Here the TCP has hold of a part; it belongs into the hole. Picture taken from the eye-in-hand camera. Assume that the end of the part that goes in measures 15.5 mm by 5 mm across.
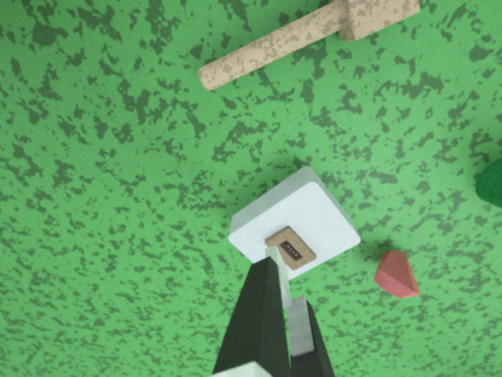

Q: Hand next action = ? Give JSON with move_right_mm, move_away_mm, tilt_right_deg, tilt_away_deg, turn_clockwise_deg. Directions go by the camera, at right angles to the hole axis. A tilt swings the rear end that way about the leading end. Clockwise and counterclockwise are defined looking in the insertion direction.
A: {"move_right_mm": 7.4, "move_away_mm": 18.1, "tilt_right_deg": 0, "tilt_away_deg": 0, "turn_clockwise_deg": -17}
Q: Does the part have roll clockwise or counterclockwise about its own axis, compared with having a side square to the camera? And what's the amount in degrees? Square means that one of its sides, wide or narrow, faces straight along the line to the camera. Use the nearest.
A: counterclockwise, 17 degrees
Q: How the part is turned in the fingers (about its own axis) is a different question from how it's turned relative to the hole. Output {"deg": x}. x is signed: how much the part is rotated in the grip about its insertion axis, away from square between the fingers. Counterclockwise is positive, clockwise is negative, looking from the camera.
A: {"deg": -12}
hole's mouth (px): (291, 251)
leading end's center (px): (276, 259)
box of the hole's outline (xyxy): [278, 240, 303, 261]
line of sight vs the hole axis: 43 degrees
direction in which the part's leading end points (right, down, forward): [0.04, -0.49, 0.87]
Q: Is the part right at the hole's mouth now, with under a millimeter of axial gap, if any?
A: no
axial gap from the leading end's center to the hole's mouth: 23.9 mm
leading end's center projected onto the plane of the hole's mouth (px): (274, 225)
